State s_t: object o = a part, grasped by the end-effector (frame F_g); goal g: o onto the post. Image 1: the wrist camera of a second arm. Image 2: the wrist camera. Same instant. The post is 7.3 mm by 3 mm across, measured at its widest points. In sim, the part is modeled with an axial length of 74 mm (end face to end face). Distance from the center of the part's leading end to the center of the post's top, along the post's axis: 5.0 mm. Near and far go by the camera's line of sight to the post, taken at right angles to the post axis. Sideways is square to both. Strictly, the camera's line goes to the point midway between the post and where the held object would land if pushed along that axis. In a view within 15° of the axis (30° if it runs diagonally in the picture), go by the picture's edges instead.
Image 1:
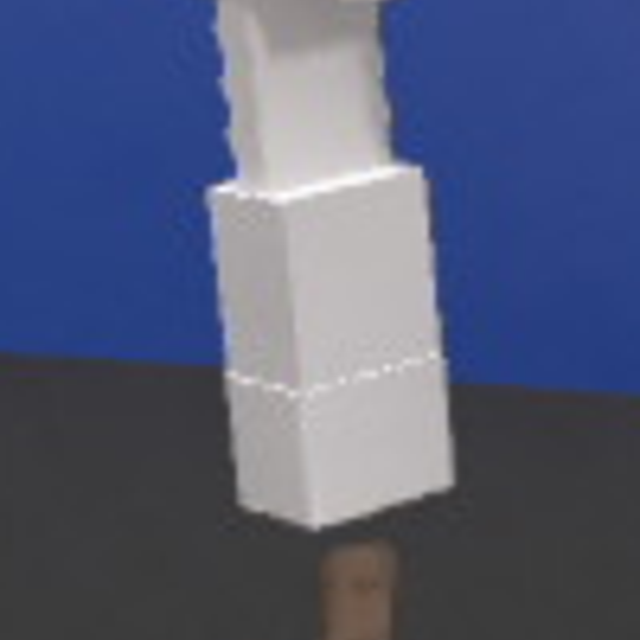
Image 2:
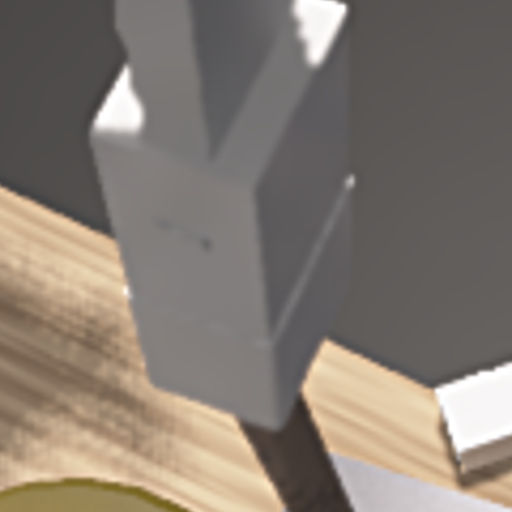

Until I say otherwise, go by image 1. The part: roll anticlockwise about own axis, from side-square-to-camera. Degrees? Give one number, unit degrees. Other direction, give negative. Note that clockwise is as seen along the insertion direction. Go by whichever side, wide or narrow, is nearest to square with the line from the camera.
36
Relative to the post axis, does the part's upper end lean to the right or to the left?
left
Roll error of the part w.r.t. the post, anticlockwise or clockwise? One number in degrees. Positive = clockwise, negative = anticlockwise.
-1
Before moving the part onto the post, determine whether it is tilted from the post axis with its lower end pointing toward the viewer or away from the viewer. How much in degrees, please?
0°
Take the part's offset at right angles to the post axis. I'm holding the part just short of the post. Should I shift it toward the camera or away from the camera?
I should shift it away from the camera.
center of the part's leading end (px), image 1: (347,496)
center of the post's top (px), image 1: (360,548)
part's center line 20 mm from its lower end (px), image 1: (325,272)
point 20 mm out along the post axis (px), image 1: (380,327)
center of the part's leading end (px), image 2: (252,329)
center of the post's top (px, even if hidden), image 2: (257,381)
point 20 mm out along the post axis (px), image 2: (192,249)
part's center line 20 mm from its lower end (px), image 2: (231,159)
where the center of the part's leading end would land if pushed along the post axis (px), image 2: (266,359)
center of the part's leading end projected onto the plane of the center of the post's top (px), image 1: (342,551)
